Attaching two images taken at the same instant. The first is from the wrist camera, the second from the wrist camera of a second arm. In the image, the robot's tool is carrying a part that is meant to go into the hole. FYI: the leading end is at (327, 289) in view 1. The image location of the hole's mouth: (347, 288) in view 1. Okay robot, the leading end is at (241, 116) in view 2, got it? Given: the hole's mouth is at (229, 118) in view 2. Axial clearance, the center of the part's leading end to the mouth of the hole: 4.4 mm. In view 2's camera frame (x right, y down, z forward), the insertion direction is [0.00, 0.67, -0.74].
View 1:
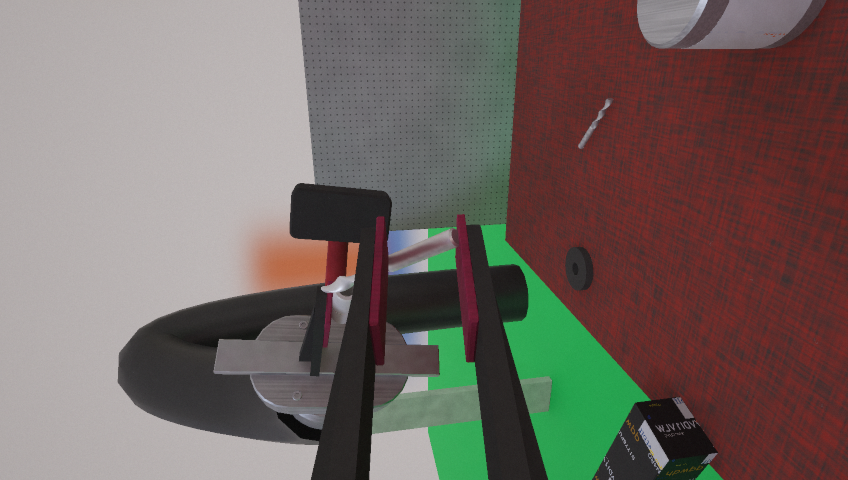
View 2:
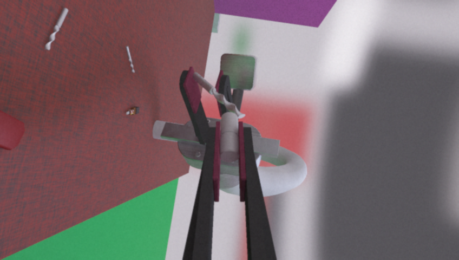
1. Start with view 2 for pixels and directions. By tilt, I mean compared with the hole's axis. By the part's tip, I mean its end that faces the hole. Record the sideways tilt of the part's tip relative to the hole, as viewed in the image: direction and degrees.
Right, 33.2°

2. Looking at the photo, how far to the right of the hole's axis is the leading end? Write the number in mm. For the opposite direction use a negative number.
+6.7

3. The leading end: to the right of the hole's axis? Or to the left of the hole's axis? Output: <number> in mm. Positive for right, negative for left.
+6.7

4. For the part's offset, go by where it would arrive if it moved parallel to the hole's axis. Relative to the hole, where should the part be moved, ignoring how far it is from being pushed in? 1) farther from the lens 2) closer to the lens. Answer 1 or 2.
2
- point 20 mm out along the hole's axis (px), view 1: (351, 266)
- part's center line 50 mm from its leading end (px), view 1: (436, 244)
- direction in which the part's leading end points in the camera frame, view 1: [-0.72, 0.31, 0.63]
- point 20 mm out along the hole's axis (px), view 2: (229, 96)
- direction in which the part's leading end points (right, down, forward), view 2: [0.55, 0.54, -0.64]
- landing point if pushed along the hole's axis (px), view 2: (241, 121)
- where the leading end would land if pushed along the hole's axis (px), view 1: (326, 294)

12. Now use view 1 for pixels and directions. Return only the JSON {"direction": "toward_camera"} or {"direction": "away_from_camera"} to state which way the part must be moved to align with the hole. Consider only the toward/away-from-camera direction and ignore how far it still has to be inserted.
{"direction": "away_from_camera"}

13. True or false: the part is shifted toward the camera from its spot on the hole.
True
